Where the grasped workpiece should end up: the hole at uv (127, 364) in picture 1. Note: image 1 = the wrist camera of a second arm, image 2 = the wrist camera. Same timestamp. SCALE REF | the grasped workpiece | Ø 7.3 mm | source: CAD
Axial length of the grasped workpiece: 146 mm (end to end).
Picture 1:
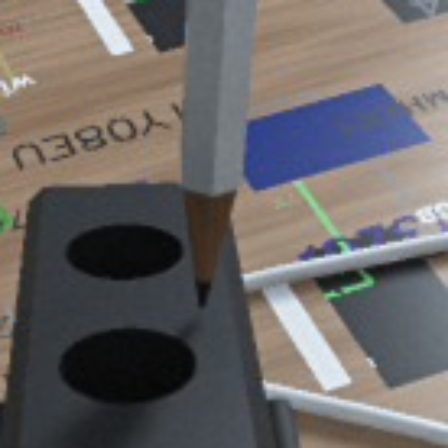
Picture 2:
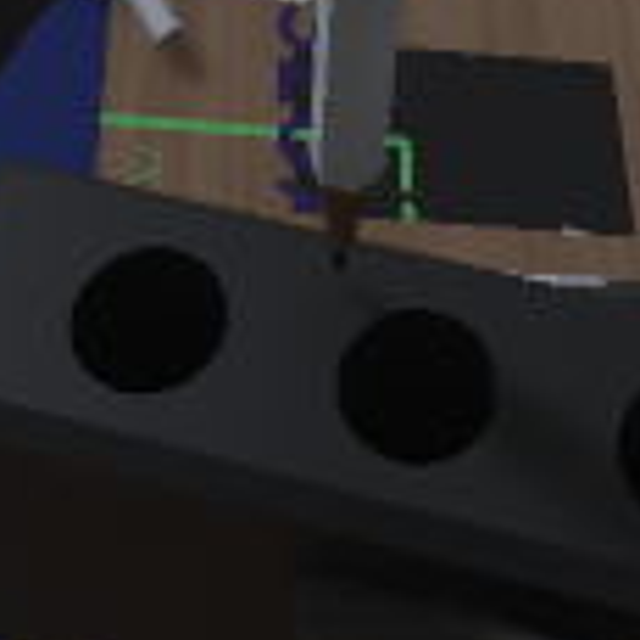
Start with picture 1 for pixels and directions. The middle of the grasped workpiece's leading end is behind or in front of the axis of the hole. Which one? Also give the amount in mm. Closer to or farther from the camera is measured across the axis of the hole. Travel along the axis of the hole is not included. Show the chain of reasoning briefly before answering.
Picture 1: leading end at (202, 306), hole at (127, 364)
Picture 2: leading end at (338, 269), hole at (417, 384)
Let g be the gap along the axis, d the offset away from picture 1's camera, and s the offset to the right in picture 1
s ≈ 8.4 mm
In picture 1 it looks 6.4 mm out along the axis: 0.83 g + 0.55 d - 0.02 s = 6.4
In picture 2 it looks -8.0 mm across the axis (right is positive): -0.97 d + 0.25 s = -8.0
Solving: g = 1.0 mm, d = 10.4 mm
Answer: 10.4 mm behind

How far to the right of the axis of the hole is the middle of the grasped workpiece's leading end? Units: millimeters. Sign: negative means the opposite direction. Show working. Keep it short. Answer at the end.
Leading end at (202, 306), hole at (127, 364)
Gap along the axis ≈ 1.1 mm
Pushed straight in, it lands at (202, 314)
Its miss has a component of 74.3 px to the right
Scale that way ≈ 8.84 px/mm
Offset = 74.3 / 8.84 = 8.4 mm
Answer: 8.4

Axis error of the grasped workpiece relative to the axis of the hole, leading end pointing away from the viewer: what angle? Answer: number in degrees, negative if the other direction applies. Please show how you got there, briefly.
If it were straight, the grasped workpiece would be seen about 59° from end-on
It's seen about 57° from end-on
Its back end leans 59 - 57 = 2° toward the viewer, so its leading end points away from the viewer
Answer: 2

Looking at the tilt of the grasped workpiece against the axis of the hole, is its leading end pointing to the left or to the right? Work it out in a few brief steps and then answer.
Leading end at (202, 306)
30 mm back along its center line: (218, 48)
If it were straight, that would be at (206, 44)
The difference has a component of 11.2 px to the right
At about 10.16 px/mm, that's 11.2 / 10.16 = 1.1 mm
Its back end leans asin(1.1 / 30) = 2° that way, so its leading end points to the left
Answer: left
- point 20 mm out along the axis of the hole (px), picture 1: (122, 194)
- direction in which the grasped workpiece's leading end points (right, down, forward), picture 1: [-0.02, 0.74, 0.67]
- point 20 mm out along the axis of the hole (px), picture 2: (421, 250)
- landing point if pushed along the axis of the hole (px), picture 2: (338, 276)

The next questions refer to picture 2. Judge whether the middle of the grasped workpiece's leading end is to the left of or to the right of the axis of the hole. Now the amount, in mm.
7.6 mm left

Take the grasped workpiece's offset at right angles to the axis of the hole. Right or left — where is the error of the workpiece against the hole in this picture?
Left

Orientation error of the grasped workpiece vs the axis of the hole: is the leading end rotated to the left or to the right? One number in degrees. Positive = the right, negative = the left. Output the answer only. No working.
-3

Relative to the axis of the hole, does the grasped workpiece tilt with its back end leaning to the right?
yes
